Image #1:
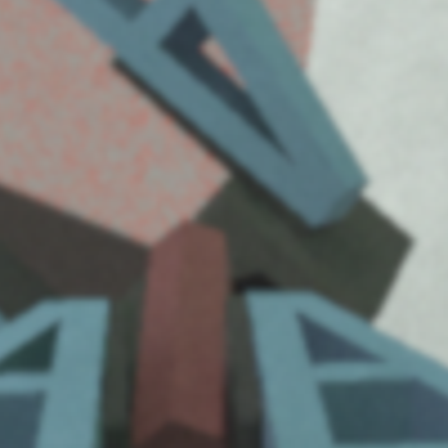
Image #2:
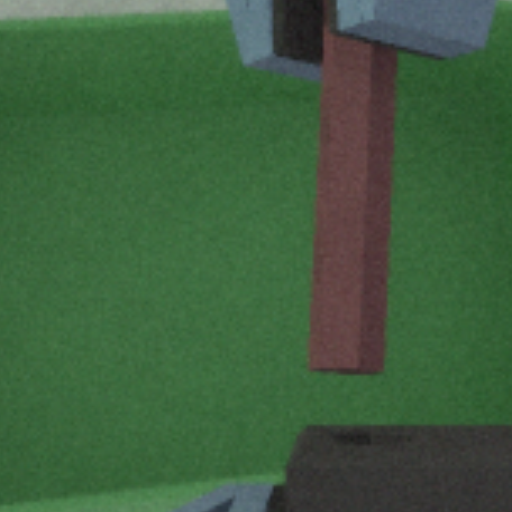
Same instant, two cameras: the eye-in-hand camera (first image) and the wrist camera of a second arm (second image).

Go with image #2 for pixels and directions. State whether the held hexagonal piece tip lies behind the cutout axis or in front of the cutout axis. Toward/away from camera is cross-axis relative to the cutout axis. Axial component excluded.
in front
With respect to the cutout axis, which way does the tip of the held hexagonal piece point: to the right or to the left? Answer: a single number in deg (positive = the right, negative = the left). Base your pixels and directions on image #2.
-2.6
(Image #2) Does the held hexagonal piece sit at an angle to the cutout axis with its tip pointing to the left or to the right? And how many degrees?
2.6 degrees left
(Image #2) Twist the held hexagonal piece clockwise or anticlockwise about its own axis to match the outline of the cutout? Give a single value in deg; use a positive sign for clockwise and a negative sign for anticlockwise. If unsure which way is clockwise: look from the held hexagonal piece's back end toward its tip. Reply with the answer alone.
+19.5
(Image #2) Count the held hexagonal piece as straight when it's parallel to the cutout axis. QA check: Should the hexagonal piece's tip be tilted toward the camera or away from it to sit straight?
The tip should be tilted 12.8° away from the camera.
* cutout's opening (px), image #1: (251, 317)
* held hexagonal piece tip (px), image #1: (191, 258)
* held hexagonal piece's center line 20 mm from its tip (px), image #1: (187, 337)
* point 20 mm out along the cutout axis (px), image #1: (217, 358)
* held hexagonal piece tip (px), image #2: (345, 371)
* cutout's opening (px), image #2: (370, 437)
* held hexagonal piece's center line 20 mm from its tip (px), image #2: (355, 163)
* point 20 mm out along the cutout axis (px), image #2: (369, 235)
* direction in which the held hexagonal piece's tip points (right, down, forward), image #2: [-0.04, 0.99, -0.16]
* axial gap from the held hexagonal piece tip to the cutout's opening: 7.6 mm
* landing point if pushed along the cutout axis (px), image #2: (345, 451)
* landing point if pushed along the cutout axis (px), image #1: (205, 246)
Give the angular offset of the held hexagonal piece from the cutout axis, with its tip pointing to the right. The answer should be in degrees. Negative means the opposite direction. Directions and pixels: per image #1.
-8.3
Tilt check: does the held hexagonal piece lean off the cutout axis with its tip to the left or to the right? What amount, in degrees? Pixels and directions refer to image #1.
8.3 degrees left
